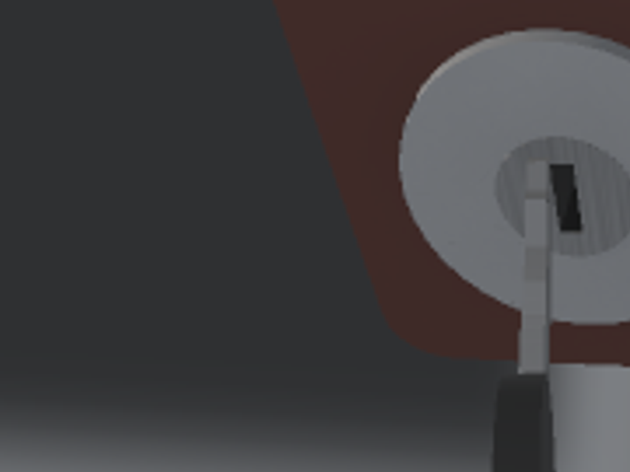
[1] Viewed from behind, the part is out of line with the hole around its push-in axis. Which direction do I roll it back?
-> Counterclockwise

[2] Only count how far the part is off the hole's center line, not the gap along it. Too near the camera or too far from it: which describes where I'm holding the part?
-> Too near the camera.

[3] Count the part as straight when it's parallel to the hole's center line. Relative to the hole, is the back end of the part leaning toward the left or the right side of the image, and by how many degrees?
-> Toward the right side, 9.7 degrees

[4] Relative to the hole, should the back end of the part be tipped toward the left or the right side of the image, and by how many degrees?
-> Toward the left side, 9.7 degrees

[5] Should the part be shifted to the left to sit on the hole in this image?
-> No

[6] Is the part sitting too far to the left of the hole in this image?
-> Yes
